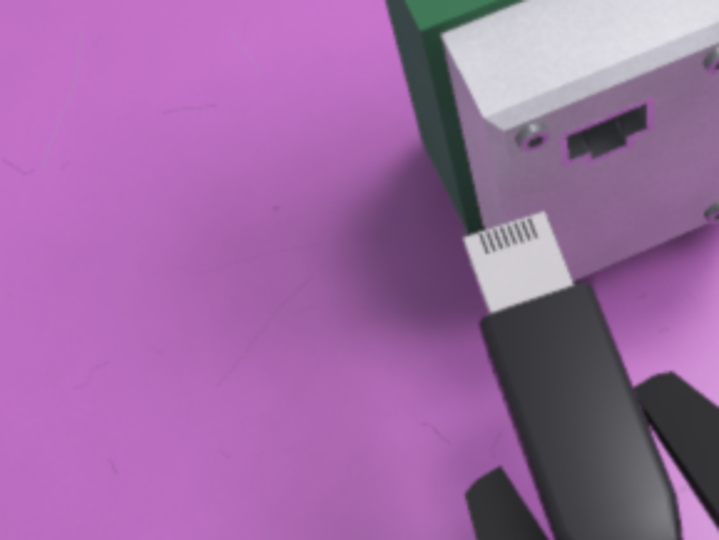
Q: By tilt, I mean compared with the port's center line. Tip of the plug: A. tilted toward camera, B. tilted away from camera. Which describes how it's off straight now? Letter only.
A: B

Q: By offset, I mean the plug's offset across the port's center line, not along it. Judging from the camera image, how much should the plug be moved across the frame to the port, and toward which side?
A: 19.0 mm toward the right

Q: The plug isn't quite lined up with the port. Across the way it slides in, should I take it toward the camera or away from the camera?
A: toward

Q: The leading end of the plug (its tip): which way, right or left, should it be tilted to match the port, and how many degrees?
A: Left, 4°

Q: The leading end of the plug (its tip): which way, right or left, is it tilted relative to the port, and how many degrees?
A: Right, 4°

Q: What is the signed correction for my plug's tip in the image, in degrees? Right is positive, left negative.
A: -4°
